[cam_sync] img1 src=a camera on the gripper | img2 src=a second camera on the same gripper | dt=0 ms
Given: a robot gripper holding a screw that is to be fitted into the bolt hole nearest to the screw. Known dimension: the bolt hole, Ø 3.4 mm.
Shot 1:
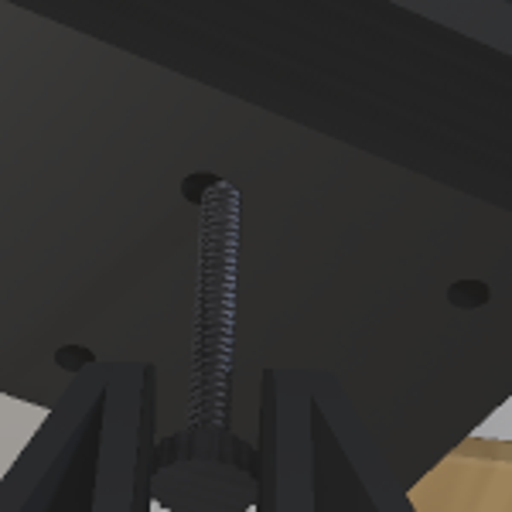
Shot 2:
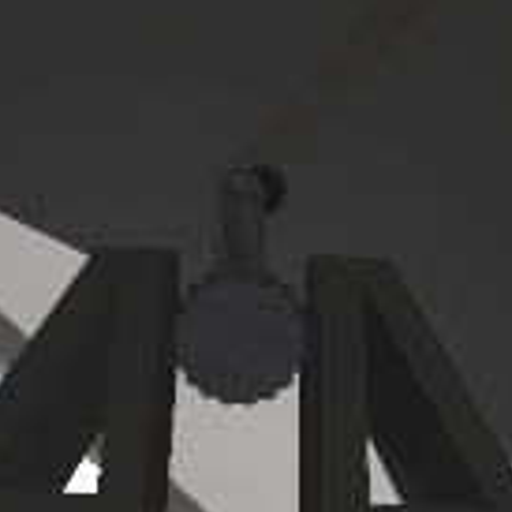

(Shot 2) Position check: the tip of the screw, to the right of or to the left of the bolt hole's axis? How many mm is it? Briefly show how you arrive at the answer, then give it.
Tip at [239, 189], bolt hole at [260, 191]
Gap along the axis ≈ 0.2 mm
Pushed straight in, it lands at [239, 187]
Its miss has a component of 21.0 px to the left
Scale that way ≈ 15.91 px/mm
Offset = 21.0 / 15.91 = 1.3 mm
Final answer: 1.3 mm left
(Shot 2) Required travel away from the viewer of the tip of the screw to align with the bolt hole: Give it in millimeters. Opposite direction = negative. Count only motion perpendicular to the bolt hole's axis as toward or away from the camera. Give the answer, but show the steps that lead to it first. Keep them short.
Shot 2: tip at [239, 189], bolt hole at [260, 191]
Shot 1: tip at [222, 193], bolt hole at [203, 188]
Let g be the gap along the axis, d the offset away from shot 2's camera, and s the offset to the right in shot 2
s ≈ -1.3 mm
In shot 2 it looks -0.2 mm out along the axis: 0.37 g + 0.93 d + 0.01 s = -0.2
In shot 1 it looks 0.2 mm out along the axis: 0.72 g - 0.69 d + 0.05 s = 0.2
Solving: g = 0.1 mm, d = -0.3 mm
Final answer: 0.3
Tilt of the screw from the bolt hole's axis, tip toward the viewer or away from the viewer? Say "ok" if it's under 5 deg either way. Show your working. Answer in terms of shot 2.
If it were straight, the screw would be seen about 21° from end-on
It's seen about 19° from end-on
Its back end leans 21 - 19 = 2° toward the viewer, so its tip points away from the viewer
Final answer: ok
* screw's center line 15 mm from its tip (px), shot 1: [211, 363]
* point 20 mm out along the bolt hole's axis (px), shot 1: [187, 411]
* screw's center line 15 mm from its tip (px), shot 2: [239, 274]
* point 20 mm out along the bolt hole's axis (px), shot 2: [263, 325]
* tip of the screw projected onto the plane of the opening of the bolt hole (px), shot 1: [222, 191]
